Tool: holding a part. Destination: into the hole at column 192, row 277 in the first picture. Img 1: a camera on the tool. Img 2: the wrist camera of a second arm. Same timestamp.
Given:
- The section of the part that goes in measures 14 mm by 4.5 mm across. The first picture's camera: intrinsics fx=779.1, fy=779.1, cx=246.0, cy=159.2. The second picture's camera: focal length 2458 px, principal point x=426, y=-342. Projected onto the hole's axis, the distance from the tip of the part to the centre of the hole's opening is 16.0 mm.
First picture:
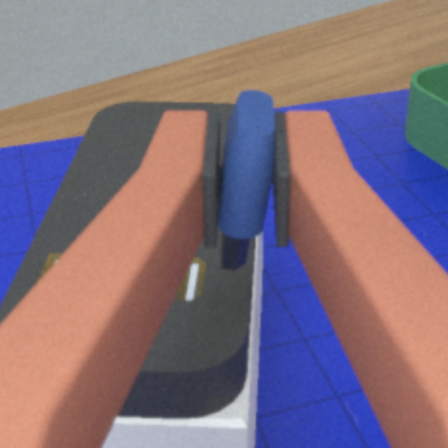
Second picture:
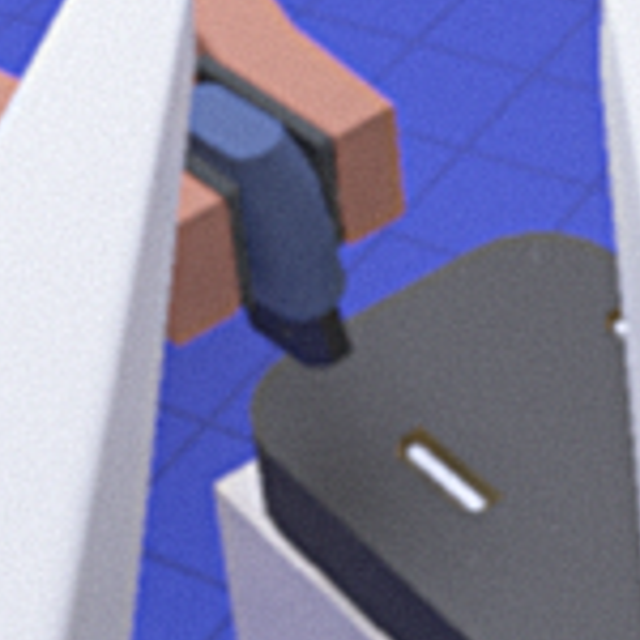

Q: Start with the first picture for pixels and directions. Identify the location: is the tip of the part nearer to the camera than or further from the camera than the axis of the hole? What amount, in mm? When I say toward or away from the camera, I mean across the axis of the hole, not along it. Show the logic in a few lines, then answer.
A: The first picture: lower end at x=233, y=245, hole at x=192, y=277
The second picture: lower end at x=295, y=337, hole at x=444, y=471
Let g be the gap along the axis, d the offset away from the first picture's camera, and s the offset to the right in the first picture
s ≈ 8.1 mm
In the first picture it looks 5.3 mm out along the axis: 0.79 g + 0.61 d - 0.02 s = 5.3
In the second picture it looks 14.4 mm out along the axis: 0.74 g - 0.52 d - 0.43 s = 14.4
Solving: g = 15.9 mm, d = -11.7 mm
=> 11.7 mm nearer
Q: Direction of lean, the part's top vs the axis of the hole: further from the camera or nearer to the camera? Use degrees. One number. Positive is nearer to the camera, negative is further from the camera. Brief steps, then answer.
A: Lower end at x=233, y=245
20 mm back along its center line: x=249, y=153
If it were straight, that would be at x=232, y=148
The difference has a component of 3.6 px nearer to the camera
At about 2.85 px/mm, that's 3.6 / 2.85 = 1.3 mm
Its top leans asin(1.3 / 20) = 4° that way, so its lower end points further from the camera
=> 4
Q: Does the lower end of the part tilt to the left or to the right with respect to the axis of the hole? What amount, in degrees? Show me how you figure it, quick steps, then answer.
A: Lower end at x=233, y=245
20 mm back along its center line: x=249, y=153
If it were straight, that would be at x=232, y=148
The difference has a component of 16.2 px to the right
At about 5.94 px/mm, that's 16.2 / 5.94 = 2.7 mm
Its top leans asin(2.7 / 20) = 8° that way, so its lower end points to the left
=> 8° left
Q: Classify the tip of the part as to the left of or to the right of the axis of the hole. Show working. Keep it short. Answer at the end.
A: Lower end at x=233, y=245, hole at x=192, y=277
Gap along the axis ≈ 16.0 mm
Pushed straight in, it lands at x=234, y=314
Its miss has a component of 40.9 px to the right
Scale that way ≈ 5.07 px/mm
Offset = 40.9 / 5.07 = 8.1 mm
=> right
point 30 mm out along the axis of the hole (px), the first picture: x=186, y=148
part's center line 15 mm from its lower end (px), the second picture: x=258, y=223
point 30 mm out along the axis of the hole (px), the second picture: x=421, y=234
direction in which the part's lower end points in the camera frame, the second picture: [0.22, 0.87, 0.44]
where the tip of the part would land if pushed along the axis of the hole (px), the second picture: x=311, y=459
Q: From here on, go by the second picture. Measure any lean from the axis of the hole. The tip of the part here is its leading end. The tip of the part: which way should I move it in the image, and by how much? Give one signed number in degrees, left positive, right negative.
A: 8°
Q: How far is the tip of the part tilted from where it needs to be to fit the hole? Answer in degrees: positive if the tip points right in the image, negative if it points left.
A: +8°
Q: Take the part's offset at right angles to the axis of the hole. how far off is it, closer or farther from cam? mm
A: farther, 4.3 mm
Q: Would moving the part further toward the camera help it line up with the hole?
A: Yes
